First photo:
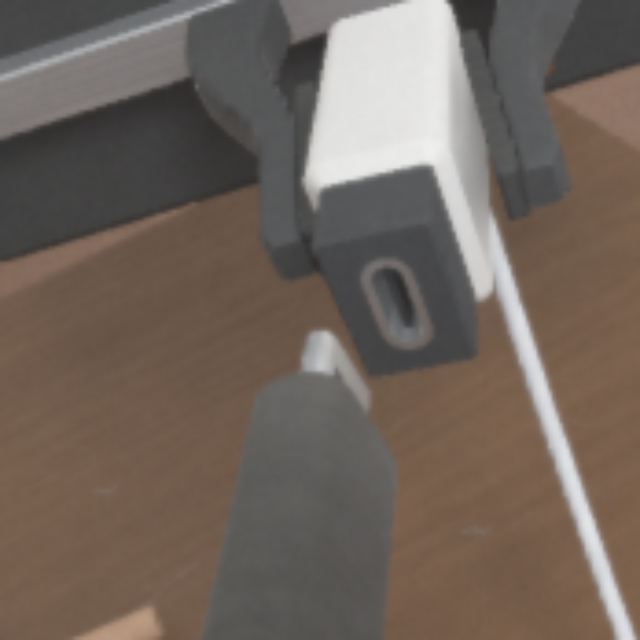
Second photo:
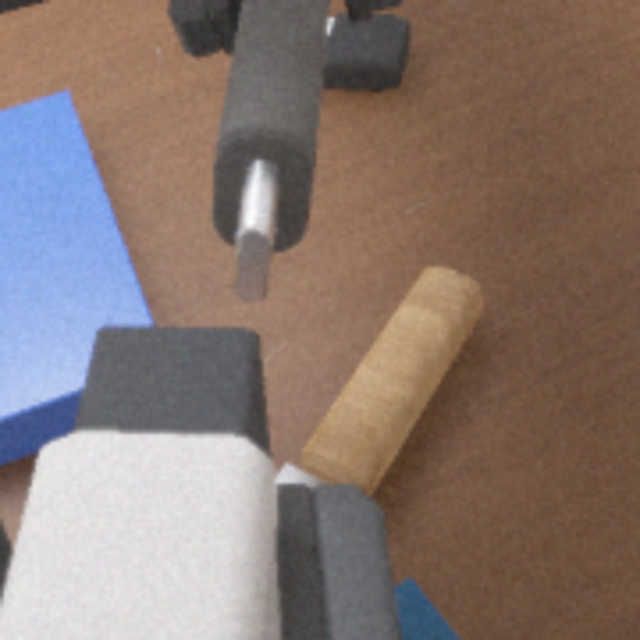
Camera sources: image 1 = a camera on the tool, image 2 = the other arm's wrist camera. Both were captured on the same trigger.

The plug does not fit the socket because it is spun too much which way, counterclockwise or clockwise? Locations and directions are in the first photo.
counterclockwise
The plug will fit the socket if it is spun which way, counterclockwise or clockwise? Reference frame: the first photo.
clockwise
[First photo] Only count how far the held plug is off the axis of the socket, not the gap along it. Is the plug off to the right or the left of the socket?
It's off to the left.
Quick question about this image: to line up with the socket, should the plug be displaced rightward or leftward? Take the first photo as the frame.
It should be displaced rightward.
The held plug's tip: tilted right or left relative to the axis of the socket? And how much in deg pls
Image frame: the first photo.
Right, 2°
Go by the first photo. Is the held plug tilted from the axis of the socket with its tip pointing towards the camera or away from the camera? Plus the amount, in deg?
0°
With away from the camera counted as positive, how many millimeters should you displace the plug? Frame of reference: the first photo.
1.2 mm
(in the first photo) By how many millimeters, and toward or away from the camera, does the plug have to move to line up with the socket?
1.2 mm away from the camera.
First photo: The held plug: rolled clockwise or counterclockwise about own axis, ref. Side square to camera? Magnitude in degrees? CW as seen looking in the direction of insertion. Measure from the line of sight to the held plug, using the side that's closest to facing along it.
Counterclockwise, 32°
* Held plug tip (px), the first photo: (338, 367)
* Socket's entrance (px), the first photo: (397, 305)
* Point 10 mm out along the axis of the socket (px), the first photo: (392, 388)
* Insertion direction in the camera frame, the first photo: [0.04, -0.68, 0.74]
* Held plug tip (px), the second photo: (252, 268)
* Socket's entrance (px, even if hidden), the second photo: (190, 400)
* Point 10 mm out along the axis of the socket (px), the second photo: (206, 286)
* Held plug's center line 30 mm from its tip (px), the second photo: (285, 18)
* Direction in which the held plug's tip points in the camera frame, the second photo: [-0.10, 0.67, -0.73]
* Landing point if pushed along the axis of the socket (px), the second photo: (240, 376)
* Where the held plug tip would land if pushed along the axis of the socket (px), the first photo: (347, 289)
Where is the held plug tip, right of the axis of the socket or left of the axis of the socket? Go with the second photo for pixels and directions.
Right
